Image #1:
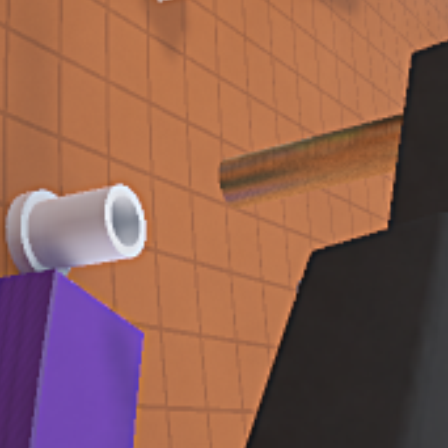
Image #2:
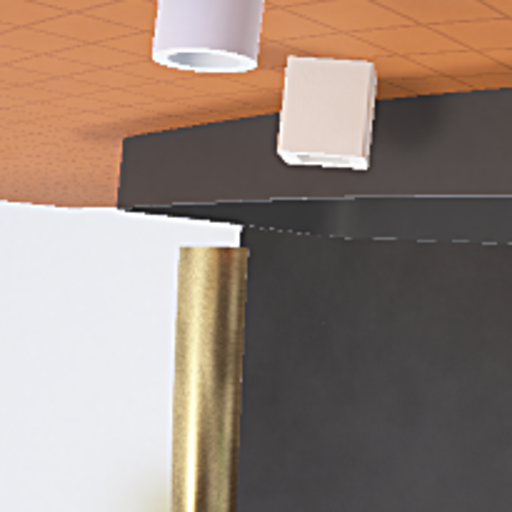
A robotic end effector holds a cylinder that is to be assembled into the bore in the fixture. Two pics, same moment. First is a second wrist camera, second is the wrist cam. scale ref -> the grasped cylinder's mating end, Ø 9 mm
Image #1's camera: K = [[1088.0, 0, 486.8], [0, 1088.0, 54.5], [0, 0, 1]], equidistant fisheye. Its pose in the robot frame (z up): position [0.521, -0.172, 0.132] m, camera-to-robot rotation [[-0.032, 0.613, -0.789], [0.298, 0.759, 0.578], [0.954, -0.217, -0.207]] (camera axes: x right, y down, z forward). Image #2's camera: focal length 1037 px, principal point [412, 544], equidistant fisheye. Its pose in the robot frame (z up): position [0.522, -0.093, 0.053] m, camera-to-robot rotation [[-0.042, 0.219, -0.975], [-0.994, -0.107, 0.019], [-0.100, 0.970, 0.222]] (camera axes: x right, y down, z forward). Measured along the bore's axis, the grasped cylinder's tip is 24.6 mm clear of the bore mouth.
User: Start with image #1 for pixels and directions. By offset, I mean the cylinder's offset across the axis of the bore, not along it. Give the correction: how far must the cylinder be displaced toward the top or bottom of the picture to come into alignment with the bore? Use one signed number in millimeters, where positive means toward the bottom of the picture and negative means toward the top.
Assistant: +3.0 mm
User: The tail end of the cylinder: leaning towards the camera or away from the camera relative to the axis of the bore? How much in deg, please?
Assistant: 1 degree towards
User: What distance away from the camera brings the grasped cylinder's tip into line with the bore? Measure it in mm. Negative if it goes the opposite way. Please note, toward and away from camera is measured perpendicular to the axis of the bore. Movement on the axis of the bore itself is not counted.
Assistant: 2.5
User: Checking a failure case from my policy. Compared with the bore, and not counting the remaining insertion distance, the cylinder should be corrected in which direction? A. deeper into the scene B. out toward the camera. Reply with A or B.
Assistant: A
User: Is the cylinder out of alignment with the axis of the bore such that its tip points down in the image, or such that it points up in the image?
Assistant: Down
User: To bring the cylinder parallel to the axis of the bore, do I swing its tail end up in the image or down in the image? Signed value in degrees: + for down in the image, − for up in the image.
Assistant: 2
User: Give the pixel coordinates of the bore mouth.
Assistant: [125, 221]
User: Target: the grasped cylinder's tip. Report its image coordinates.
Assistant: [231, 183]
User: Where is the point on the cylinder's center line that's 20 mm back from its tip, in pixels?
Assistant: [334, 158]
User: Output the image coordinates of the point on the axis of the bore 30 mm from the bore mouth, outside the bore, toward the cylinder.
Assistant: [268, 193]
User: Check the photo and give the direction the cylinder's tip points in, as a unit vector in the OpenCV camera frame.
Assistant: [-0.94, 0.25, 0.21]
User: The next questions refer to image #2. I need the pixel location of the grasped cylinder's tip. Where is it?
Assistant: [213, 247]
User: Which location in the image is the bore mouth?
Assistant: [204, 60]
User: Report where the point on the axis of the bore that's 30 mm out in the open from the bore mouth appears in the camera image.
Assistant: [180, 286]
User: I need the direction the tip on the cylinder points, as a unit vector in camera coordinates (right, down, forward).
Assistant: [0.07, -0.97, -0.24]
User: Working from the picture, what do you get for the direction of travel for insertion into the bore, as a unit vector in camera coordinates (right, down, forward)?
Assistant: [0.10, -0.97, -0.22]
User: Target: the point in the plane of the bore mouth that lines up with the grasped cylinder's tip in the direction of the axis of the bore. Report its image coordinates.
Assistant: [233, 61]
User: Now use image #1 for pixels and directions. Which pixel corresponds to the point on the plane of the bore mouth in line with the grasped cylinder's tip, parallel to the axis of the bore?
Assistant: [115, 206]
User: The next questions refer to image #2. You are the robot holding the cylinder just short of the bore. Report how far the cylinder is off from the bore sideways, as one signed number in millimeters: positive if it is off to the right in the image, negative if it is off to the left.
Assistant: +3.7 mm
